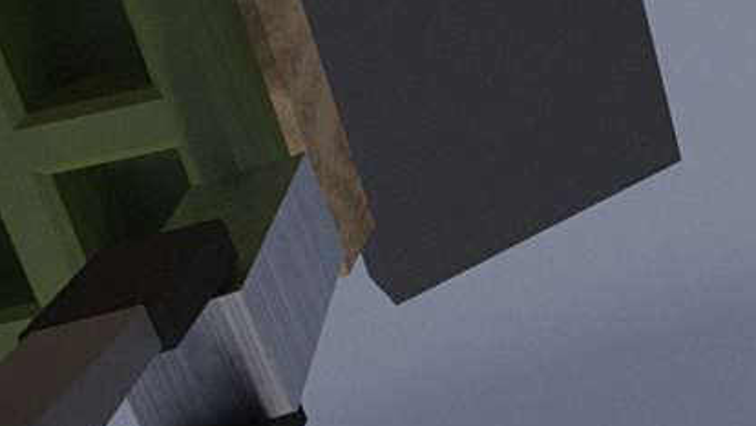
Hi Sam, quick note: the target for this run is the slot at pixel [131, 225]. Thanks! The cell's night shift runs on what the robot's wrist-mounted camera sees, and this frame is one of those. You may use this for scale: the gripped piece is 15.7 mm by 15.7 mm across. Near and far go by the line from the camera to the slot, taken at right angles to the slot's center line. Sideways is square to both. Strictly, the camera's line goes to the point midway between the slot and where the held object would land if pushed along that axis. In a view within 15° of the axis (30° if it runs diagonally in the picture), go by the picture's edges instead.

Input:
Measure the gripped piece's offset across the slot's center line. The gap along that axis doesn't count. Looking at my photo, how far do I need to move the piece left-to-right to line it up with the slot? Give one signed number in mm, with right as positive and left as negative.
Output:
-14 mm
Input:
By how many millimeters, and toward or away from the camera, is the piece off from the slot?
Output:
14 mm toward the camera.
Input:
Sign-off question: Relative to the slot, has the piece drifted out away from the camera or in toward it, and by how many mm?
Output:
In toward the camera, 14 mm
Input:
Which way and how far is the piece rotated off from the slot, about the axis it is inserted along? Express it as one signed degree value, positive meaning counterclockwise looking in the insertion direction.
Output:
+3°
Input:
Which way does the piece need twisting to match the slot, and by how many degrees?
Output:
Clockwise, 3°
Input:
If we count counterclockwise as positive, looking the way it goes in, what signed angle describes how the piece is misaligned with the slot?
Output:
3°
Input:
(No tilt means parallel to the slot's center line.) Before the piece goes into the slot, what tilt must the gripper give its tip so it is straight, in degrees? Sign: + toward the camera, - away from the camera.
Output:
+7°
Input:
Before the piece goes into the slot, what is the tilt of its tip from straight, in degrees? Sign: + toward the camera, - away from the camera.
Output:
-7°
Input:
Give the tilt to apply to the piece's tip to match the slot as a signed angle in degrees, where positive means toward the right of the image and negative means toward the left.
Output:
+4°
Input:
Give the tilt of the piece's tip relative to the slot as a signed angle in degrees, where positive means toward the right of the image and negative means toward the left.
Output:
-4°
